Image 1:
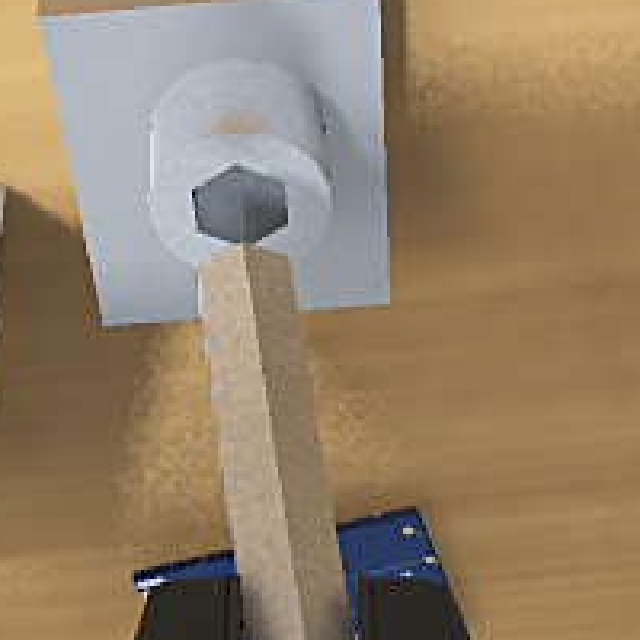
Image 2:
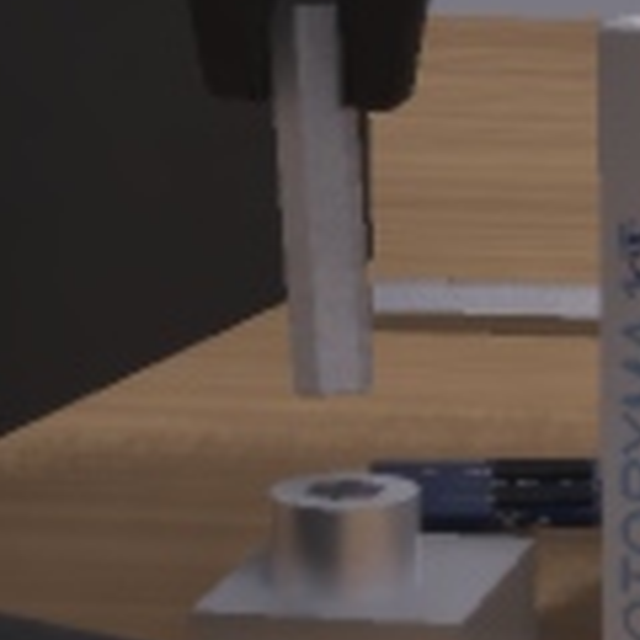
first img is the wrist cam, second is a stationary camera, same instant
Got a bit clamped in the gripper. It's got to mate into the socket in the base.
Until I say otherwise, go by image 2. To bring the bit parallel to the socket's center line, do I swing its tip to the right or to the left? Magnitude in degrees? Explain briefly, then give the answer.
Tip at [334, 394]
30 mm back along its center line: [315, 103]
If it were straight, that would be at [326, 106]
The difference has a component of 10.8 px to the left
At about 9.89 px/mm, that's 10.8 / 9.89 = 1.1 mm
Its tail end leans asin(1.1 / 30) = 2° that way, so its tip points to the right
Answer: Left, 2 degrees
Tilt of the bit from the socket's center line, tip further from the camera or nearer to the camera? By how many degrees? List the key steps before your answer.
If it were straight, the bit would be seen about 77° from end-on
It's seen about 88° from end-on
Its tail end leans 88 - 77 = 11° further from the camera, so its tip points nearer to the camera
Answer: Nearer, 11 degrees
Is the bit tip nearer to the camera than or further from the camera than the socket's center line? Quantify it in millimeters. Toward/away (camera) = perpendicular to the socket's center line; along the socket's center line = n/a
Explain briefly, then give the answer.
Image 2: tip at [334, 394], socket at [344, 490]
Image 1: tip at [242, 272], socket at [240, 207]
Let g be the gap along the axis, d the offset away from image 2's camera, and s the offset to the right in image 2
s ≈ -0.8 mm
In image 2 it looks 10.0 mm out along the axis: 0.97 g + 0.24 d = 10.0
In image 1 it looks 5.1 mm out along the axis: 0.63 g + 0.73 d + 0.26 s = 5.1
Solving: g = 10.8 mm, d = -2.1 mm
Answer: Nearer, 2.1 mm
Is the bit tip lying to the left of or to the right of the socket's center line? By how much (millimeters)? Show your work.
Tip at [334, 394], socket at [344, 490]
Gap along the axis ≈ 10.8 mm
Pushed straight in, it lands at [337, 495]
Its miss has a component of 7.3 px to the left
Scale that way ≈ 9.63 px/mm
Offset = 7.3 / 9.63 = 0.8 mm
Answer: Left, 0.8 mm
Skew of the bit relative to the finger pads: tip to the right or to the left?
Right
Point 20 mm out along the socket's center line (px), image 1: [245, 373]
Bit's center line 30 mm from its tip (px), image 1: [292, 599]
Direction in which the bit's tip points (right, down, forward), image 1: [-0.13, -0.86, 0.49]
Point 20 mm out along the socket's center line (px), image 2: [339, 303]
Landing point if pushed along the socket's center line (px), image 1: [239, 186]
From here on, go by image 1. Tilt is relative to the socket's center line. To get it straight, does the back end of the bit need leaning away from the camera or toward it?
Toward the camera
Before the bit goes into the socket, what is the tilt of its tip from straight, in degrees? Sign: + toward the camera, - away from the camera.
+9°
